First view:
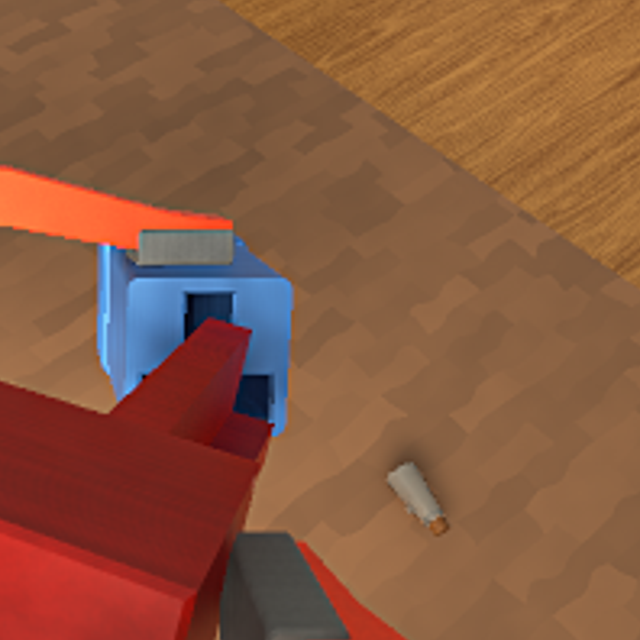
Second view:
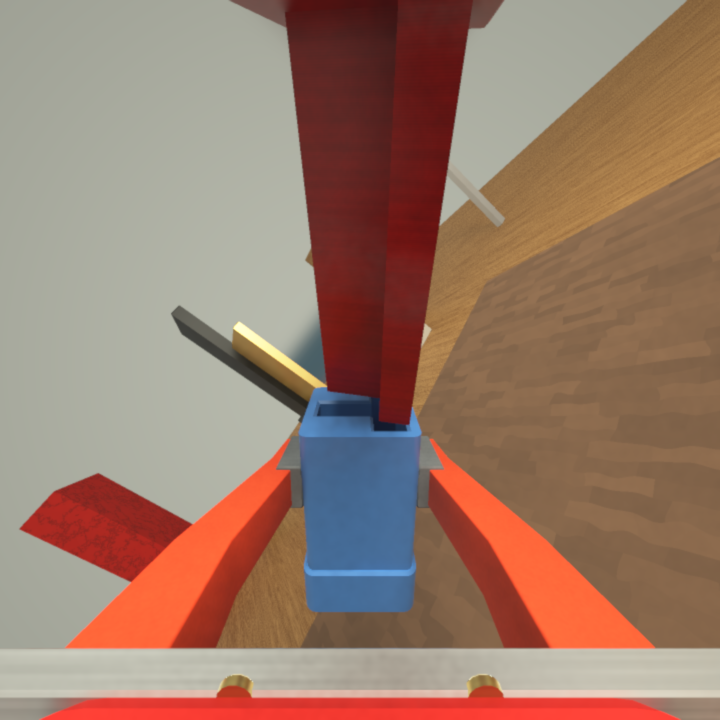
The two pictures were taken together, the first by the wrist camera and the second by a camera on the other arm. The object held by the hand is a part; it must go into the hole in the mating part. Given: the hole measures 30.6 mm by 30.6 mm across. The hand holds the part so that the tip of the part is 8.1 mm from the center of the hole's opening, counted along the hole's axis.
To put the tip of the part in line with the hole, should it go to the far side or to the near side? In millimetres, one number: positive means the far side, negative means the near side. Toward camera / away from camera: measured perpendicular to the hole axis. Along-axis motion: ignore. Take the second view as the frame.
-1
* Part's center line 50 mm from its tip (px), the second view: (373, 247)
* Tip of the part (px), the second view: (370, 386)
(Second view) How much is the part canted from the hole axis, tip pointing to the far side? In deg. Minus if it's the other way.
22
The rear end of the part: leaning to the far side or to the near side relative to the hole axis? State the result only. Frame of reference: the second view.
Near side
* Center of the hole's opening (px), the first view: (207, 358)
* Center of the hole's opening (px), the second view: (360, 407)
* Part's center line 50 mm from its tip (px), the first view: (159, 456)
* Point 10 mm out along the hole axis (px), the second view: (360, 382)
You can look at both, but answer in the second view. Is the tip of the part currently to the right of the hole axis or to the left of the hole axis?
Right
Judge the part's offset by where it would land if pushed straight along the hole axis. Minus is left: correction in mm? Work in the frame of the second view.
-4 mm
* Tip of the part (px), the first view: (215, 384)
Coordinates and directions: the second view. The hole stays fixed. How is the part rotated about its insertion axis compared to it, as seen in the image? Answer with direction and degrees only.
clockwise 11 degrees
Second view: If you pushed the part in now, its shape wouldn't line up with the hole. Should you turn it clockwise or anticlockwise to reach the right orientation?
Turn it anticlockwise.
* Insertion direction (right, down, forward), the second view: [0.00, 0.95, 0.31]
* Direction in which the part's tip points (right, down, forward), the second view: [0.01, 0.76, 0.65]
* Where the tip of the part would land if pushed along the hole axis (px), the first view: (209, 374)
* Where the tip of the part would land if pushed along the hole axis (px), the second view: (370, 407)
